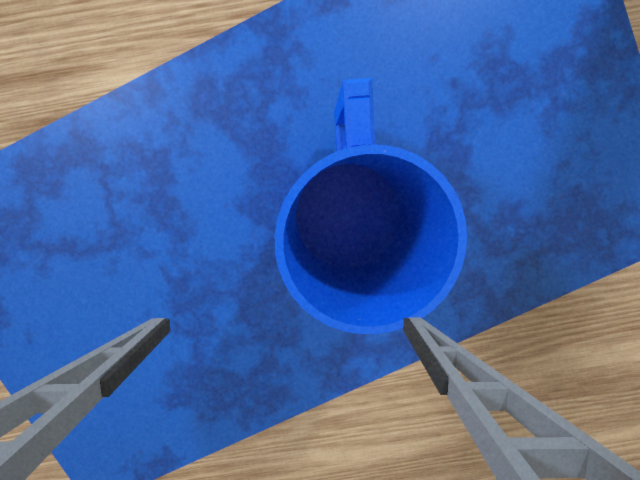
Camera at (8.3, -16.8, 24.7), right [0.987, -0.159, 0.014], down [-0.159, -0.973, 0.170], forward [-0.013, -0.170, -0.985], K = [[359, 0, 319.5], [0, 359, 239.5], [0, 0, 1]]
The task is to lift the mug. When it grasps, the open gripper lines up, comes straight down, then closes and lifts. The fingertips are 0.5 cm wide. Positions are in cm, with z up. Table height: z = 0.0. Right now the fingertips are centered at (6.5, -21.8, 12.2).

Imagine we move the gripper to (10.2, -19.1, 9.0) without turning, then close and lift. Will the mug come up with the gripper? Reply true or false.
true
